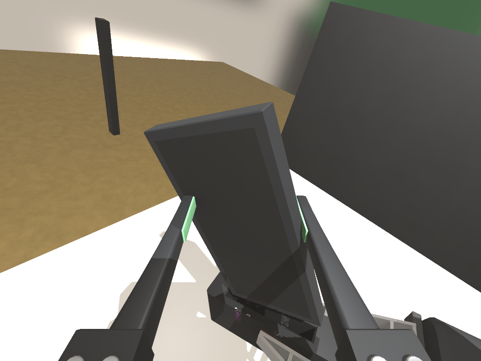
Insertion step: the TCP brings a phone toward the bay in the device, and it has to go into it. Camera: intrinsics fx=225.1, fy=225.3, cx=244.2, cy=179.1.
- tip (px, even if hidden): [274, 302]
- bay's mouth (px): [268, 309]
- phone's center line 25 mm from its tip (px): [264, 278]
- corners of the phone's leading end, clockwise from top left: [239, 284], [323, 312], [320, 326], [233, 294]
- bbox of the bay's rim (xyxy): [225, 283, 316, 341]
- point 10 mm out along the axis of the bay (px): [268, 300]
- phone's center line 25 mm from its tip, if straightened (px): [277, 278]
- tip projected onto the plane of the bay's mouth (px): [273, 310]

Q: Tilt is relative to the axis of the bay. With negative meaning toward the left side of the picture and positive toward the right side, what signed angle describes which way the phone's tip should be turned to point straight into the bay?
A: -17°

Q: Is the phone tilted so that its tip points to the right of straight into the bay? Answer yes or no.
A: yes

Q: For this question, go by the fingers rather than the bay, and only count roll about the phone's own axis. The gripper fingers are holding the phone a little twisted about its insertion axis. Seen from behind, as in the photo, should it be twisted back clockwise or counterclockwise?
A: Counterclockwise

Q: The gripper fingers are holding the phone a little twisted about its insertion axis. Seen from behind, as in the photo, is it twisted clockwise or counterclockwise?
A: Clockwise
